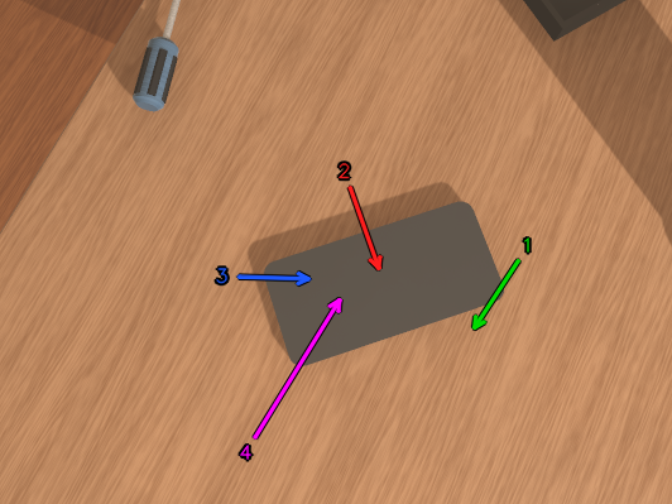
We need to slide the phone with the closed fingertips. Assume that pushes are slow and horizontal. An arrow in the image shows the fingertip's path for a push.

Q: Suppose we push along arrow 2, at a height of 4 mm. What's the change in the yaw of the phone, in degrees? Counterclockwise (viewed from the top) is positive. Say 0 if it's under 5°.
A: 0
